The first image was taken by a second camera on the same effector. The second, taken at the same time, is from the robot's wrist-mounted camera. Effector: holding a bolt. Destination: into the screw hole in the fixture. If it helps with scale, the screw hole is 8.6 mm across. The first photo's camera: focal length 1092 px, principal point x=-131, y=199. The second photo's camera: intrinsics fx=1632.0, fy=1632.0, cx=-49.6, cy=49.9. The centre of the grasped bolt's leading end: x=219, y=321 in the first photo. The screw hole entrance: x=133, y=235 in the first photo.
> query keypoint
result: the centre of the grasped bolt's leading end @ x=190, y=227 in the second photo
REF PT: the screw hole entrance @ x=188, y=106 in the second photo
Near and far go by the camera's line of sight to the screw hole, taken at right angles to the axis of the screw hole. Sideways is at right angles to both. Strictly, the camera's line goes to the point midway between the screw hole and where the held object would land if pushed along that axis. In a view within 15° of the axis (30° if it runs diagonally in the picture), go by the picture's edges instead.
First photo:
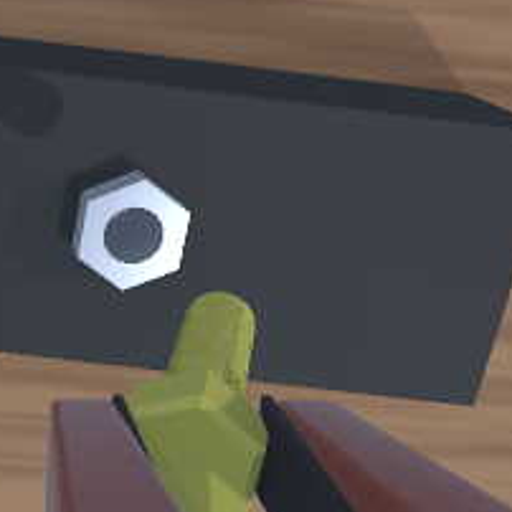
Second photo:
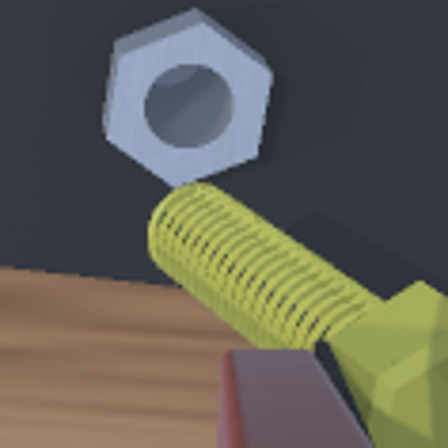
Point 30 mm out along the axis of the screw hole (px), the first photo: x=189, y=321
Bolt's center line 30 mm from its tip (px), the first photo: x=189, y=447
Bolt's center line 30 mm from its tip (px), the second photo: x=425, y=404
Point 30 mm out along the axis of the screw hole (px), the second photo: x=238, y=234
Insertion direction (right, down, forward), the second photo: [0.01, -0.30, 0.95]
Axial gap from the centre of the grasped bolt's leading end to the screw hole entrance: 29 mm
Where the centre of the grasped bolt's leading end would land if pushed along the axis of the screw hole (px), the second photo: x=150, y=103
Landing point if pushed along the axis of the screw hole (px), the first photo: x=159, y=237
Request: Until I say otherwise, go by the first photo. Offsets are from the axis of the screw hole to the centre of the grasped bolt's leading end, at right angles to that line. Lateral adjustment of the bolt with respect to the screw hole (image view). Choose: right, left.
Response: Left
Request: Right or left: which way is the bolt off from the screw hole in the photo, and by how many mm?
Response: Right, 4 mm
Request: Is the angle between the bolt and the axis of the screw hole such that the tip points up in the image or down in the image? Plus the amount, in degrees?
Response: Up, 1 degree
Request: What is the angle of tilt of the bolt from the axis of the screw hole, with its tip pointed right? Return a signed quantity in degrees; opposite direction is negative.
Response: 21
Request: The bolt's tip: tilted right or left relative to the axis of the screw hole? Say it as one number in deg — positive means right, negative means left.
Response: 21
